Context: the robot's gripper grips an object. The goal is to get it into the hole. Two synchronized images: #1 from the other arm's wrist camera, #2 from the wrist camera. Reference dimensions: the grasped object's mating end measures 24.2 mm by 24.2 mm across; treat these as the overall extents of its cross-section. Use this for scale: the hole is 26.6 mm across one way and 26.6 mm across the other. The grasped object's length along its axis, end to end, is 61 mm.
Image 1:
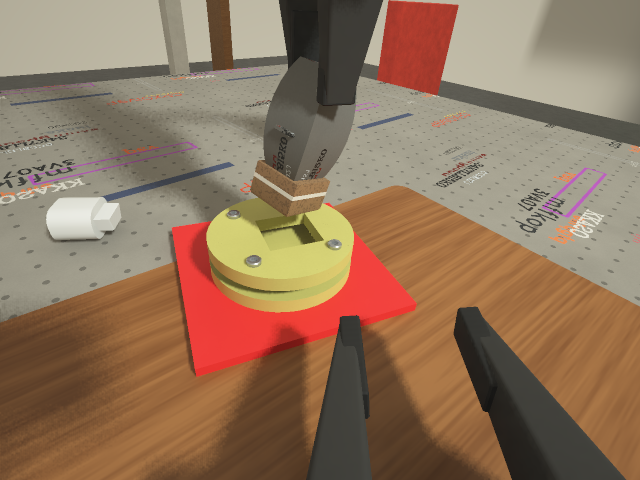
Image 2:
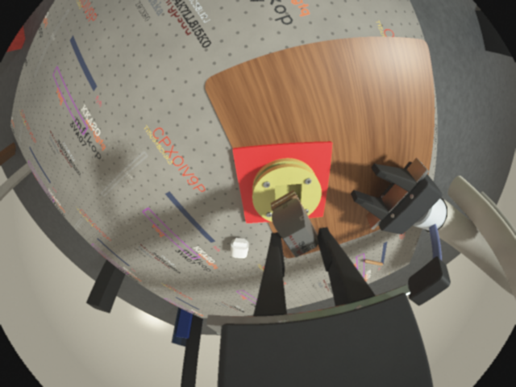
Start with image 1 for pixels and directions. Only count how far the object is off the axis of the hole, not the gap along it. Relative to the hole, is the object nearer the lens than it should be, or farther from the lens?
Farther
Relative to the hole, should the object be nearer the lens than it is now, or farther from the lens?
Nearer
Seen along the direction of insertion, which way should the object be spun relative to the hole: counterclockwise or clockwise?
It should be spun clockwise.
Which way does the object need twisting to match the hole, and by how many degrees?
Clockwise, 27°
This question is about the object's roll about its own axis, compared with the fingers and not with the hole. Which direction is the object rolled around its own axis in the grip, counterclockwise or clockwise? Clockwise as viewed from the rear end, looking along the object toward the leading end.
counterclockwise
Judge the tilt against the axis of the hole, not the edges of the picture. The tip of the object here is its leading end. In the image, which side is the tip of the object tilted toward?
Left
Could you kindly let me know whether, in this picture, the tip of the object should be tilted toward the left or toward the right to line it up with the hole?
The tip should be tilted toward the right.
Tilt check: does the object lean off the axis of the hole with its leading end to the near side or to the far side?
near side
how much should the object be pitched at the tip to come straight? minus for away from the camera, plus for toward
-6°
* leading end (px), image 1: (285, 201)
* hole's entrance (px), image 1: (288, 230)
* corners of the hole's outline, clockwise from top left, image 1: (254, 220), (304, 212), (324, 240), (270, 251)
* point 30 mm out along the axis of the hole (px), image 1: (289, 174)
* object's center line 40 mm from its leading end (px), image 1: (312, 118)
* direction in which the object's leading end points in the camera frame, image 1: [-0.32, 0.84, 0.44]
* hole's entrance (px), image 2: (288, 195)
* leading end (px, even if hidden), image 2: (288, 206)
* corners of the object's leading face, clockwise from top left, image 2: (271, 202), (292, 190), (304, 209), (283, 221)
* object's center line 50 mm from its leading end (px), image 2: (297, 234)
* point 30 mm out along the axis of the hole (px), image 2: (293, 216)
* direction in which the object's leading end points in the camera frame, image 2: [0.02, -0.32, 0.95]
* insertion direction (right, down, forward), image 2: [-0.01, -0.58, 0.82]
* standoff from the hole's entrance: 15.0 mm
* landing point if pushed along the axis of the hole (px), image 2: (286, 196)
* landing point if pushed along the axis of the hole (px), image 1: (285, 227)
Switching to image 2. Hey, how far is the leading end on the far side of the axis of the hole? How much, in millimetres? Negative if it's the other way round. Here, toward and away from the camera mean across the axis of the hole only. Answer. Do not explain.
+0.4
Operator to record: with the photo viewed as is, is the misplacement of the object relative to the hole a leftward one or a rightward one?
Leftward
